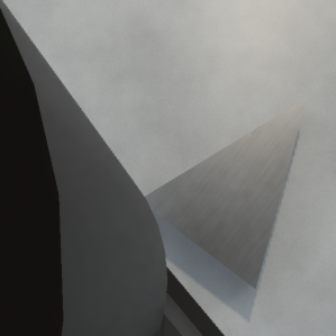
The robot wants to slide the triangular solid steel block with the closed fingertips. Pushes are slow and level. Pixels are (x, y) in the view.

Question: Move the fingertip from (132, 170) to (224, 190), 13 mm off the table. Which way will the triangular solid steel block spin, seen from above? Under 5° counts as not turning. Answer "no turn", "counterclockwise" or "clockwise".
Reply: counterclockwise
